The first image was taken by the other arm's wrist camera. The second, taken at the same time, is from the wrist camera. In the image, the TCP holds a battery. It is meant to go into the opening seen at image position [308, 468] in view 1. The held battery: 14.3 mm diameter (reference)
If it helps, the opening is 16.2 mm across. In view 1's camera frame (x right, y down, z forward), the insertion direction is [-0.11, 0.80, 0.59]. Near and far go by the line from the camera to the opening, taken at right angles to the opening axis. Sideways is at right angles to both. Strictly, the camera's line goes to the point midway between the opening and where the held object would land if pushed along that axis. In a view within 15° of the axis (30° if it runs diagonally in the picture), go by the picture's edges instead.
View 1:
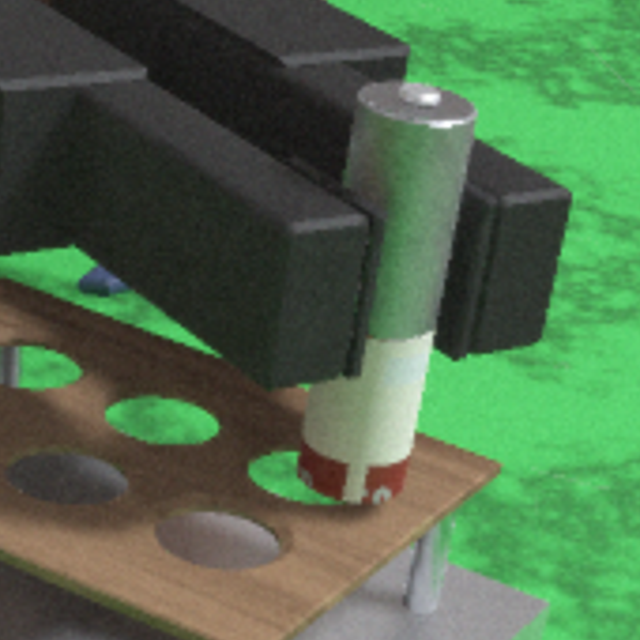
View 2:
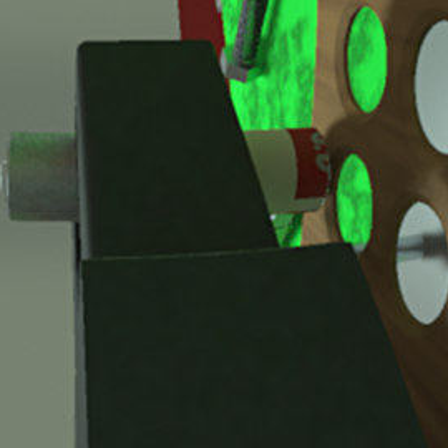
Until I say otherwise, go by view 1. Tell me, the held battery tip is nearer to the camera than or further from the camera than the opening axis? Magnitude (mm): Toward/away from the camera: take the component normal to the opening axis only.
7 mm nearer

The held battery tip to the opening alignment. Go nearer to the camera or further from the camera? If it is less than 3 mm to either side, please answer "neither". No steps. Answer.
Further

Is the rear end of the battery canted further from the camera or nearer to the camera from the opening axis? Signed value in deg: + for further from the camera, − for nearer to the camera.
0

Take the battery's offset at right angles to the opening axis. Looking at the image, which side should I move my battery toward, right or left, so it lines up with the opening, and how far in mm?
Left, 6 mm
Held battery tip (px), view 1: (349, 478)
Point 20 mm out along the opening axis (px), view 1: (332, 329)
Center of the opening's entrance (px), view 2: (346, 205)
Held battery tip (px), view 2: (314, 169)
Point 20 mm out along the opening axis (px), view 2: (224, 214)
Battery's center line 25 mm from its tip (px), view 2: (167, 176)
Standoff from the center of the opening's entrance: 3 mm
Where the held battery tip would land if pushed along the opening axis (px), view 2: (330, 168)
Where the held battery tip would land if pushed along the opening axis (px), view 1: (346, 498)

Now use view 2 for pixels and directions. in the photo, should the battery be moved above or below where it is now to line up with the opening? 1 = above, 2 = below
2

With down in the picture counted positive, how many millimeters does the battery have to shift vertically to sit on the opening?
6 mm
